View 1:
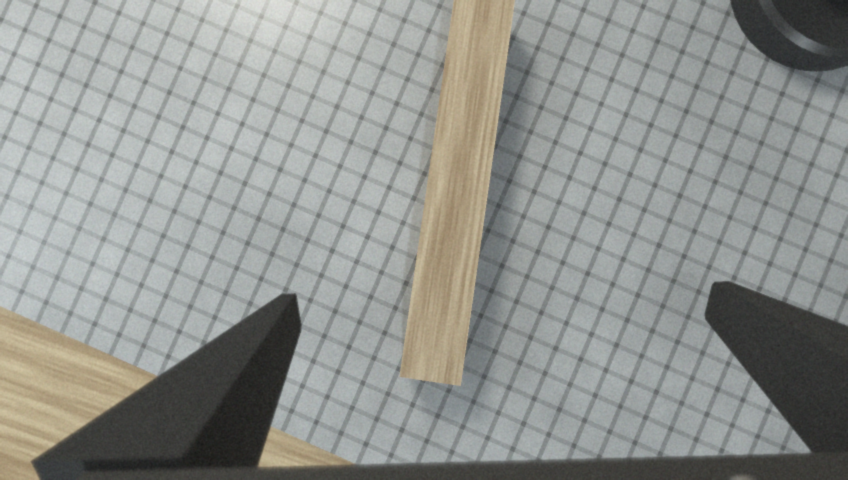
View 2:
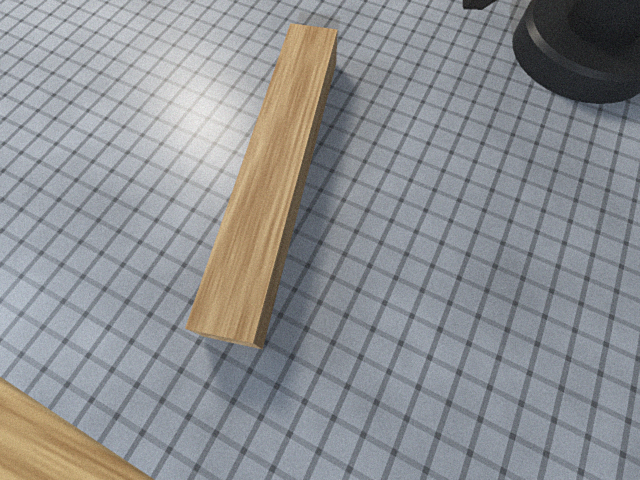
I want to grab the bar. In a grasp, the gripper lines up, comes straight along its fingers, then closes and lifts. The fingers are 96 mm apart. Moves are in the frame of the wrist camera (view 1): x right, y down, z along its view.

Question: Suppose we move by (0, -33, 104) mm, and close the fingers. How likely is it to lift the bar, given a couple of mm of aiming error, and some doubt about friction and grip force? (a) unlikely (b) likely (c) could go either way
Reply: a

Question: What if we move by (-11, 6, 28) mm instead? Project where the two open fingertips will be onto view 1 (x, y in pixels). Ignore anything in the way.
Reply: (289, 314) and (613, 305)

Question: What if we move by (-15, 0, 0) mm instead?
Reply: (235, 310) and (643, 299)

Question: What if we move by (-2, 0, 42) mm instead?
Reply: (328, 290) and (622, 282)

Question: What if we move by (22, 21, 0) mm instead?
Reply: (393, 400) and (802, 389)

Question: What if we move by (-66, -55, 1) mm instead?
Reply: (24, 78) and (427, 66)

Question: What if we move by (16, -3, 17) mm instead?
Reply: (375, 290) and (729, 280)
